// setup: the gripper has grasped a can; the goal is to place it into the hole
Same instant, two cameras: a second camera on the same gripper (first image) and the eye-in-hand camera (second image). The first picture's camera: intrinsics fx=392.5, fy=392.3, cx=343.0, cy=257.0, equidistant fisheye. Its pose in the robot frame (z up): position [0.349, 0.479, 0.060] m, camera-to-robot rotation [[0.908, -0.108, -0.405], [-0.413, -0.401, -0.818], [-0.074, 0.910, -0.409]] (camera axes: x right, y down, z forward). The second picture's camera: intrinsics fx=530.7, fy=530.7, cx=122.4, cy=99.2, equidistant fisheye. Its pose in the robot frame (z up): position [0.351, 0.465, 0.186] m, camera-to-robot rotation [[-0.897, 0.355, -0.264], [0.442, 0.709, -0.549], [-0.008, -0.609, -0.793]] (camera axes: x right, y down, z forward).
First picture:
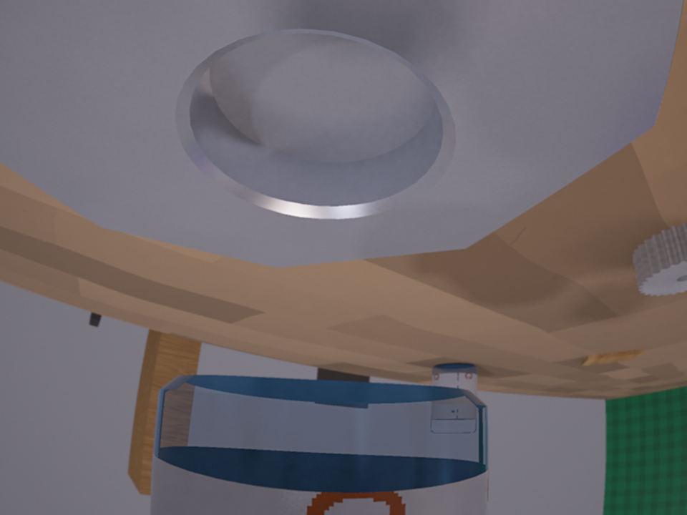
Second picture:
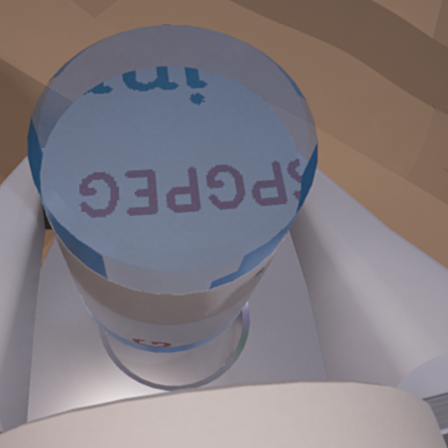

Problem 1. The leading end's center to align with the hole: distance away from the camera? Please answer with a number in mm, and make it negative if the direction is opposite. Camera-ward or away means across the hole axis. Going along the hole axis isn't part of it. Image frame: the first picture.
-2.1

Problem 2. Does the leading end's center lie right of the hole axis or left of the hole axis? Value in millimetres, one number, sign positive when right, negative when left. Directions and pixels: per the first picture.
6.0

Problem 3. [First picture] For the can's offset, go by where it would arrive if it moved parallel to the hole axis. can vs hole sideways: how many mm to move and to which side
6.0 mm, left

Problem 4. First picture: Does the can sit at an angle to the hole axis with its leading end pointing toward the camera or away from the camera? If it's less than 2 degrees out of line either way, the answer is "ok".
ok
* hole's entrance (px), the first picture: (312, 148)
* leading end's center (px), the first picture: (323, 395)
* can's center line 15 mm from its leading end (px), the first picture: (319, 499)
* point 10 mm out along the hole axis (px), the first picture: (304, 195)
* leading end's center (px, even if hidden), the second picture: (164, 269)
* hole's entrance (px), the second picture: (174, 316)
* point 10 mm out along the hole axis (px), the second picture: (177, 308)
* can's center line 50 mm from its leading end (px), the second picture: (171, 174)
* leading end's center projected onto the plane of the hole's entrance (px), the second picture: (156, 309)
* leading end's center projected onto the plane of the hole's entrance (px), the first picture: (344, 159)
